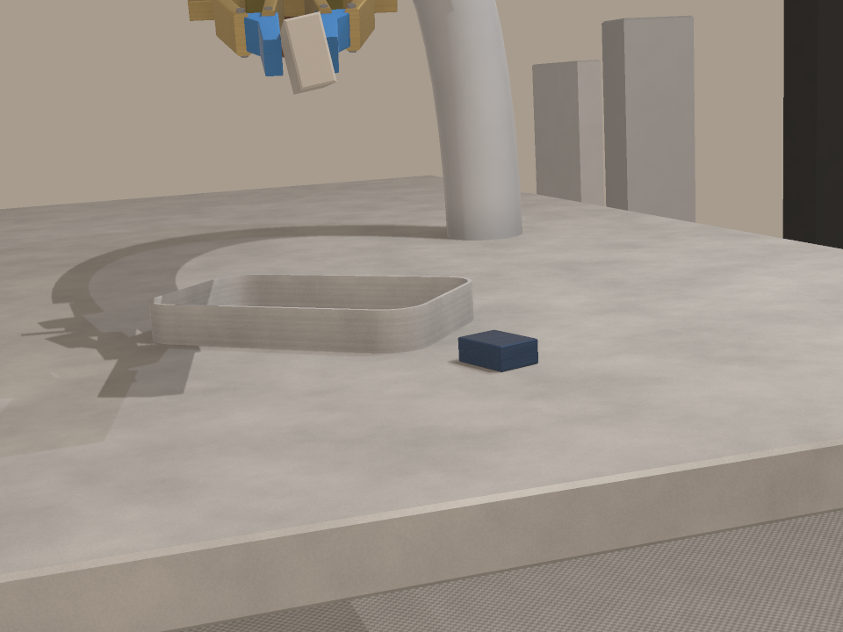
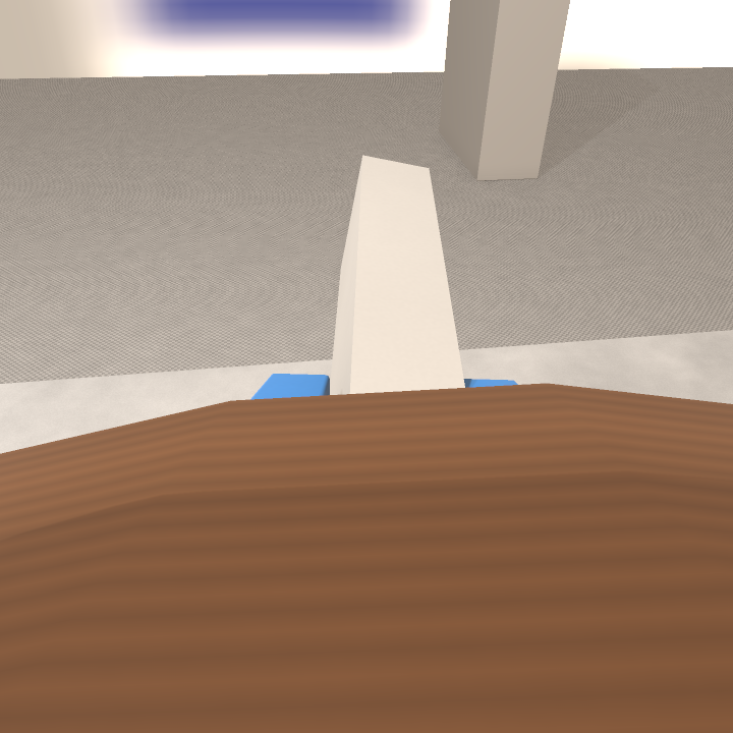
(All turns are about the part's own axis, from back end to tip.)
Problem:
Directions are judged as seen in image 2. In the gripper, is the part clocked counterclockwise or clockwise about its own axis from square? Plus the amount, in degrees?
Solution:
Clockwise, 10 degrees
